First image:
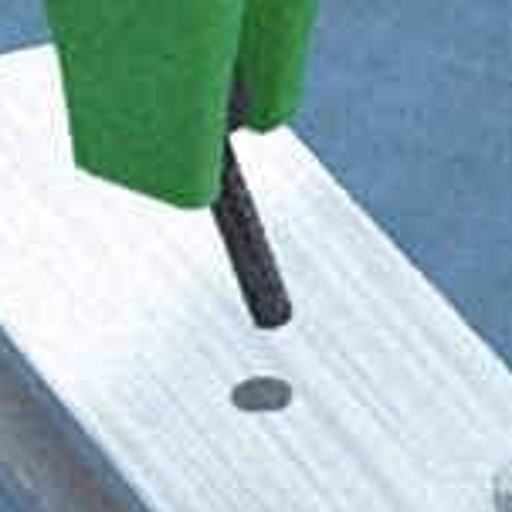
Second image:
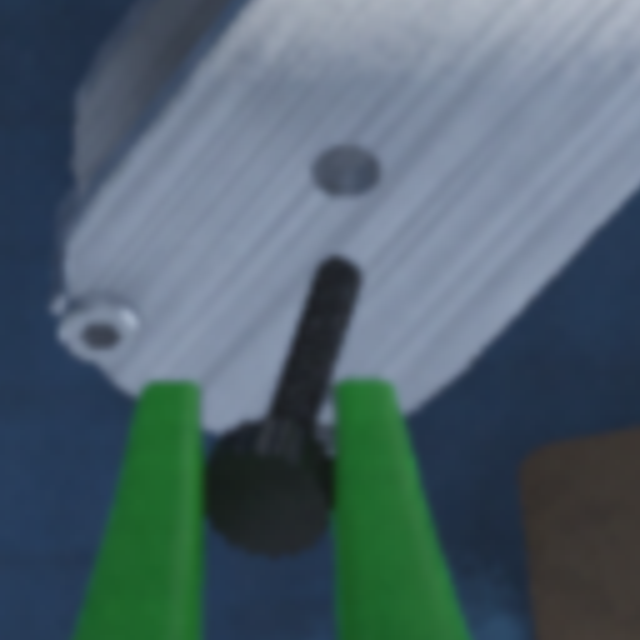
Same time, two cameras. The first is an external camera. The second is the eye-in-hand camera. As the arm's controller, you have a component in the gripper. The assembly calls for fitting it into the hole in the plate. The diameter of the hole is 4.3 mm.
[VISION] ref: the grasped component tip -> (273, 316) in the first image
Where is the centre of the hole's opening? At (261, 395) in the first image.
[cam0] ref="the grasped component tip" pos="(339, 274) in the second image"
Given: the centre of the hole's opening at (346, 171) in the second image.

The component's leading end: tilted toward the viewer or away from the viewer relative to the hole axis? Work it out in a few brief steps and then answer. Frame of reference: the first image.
If it were straight, the component would be seen about 54° from end-on
It's seen about 48° from end-on
Its tail end leans 54 - 48 = 6° toward the viewer, so its leading end points away from the viewer
=> Away
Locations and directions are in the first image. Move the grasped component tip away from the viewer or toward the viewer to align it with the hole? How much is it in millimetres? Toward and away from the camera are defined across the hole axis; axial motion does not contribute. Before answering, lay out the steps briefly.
The first image: leading end at (273, 316), hole at (261, 395)
The second image: leading end at (339, 274), hole at (346, 171)
Let g be the gap along the axis, d the offset away from the first image's camera, and s the offset to the right in the first image
s ≈ 1.1 mm
In the first image it looks 5.2 mm out along the axis: 0.8 g + 0.6 d = 5.2
In the second image it looks -0.7 mm across the axis (right is positive): 0.87 d + 0.49 s = -0.7
Solving: g = 7.6 mm, d = -1.4 mm
=> Away, 1.4 mm
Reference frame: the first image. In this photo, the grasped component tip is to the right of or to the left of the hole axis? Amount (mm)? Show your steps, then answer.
Leading end at (273, 316), hole at (261, 395)
Gap along the axis ≈ 7.5 mm
Pushed straight in, it lands at (277, 406)
Its miss has a component of 15.8 px to the right
Scale that way ≈ 14.92 px/mm
Offset = 15.8 / 14.92 = 1.1 mm
=> Right, 1.1 mm
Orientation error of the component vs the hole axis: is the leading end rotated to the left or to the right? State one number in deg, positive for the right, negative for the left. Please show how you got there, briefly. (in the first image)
Leading end at (273, 316)
10 mm back along its center line: (233, 209)
If it were straight, that would be at (266, 193)
The difference has a component of 34.1 px to the left
At about 15.35 px/mm, that's 34.1 / 15.35 = 2.2 mm
Its tail end leans asin(2.2 / 10) = 13° that way, so its leading end points to the right
=> 13
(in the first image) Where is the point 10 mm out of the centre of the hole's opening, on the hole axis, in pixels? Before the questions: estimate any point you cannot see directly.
(254, 274)
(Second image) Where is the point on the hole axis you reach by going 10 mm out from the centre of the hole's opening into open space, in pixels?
(351, 283)
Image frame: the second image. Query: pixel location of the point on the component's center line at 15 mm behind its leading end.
(288, 430)
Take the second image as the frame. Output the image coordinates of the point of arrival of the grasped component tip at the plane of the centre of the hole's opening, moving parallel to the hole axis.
(336, 191)
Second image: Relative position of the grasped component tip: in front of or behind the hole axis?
Behind
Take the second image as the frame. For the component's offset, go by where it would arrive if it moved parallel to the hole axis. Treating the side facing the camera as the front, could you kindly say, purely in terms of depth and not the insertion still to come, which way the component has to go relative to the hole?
Toward the front
